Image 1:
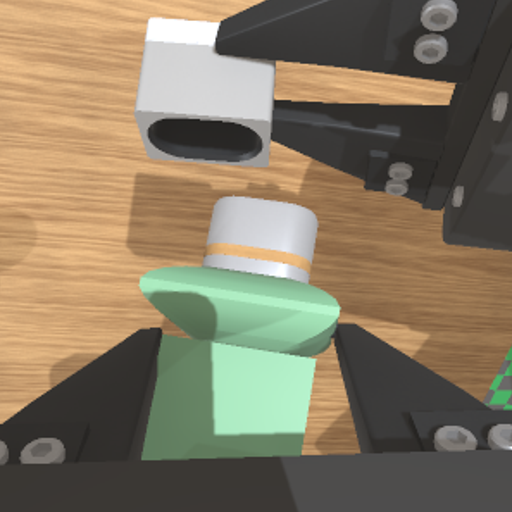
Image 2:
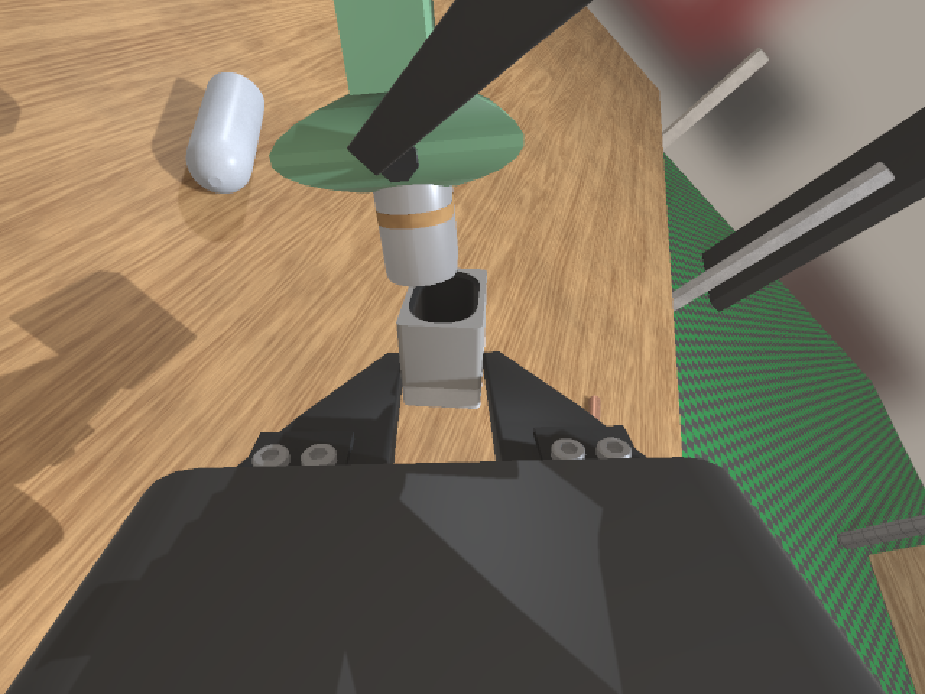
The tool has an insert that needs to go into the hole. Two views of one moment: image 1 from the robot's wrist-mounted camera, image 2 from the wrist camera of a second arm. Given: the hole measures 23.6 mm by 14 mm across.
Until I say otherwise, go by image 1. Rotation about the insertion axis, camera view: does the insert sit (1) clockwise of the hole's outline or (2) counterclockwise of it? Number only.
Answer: 2
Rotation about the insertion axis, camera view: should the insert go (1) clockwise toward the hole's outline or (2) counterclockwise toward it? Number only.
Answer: 1
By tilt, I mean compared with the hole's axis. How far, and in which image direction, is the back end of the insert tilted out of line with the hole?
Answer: 5° to the left
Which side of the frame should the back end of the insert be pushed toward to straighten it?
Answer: Right
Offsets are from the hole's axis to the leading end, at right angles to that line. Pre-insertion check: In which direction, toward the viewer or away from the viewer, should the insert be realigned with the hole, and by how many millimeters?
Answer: Toward the viewer, 1.3 mm
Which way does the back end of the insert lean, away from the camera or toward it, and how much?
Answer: Away from the camera, 5 degrees.
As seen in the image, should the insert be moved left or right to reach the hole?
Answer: Left
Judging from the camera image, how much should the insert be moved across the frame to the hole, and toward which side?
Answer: 14.8 mm toward the left
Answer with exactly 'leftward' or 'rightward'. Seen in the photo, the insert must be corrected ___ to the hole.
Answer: leftward
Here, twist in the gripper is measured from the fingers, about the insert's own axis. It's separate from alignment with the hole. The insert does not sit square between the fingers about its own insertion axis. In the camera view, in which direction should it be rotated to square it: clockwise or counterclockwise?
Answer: Clockwise
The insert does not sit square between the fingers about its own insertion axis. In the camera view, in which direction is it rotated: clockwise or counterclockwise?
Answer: Counterclockwise
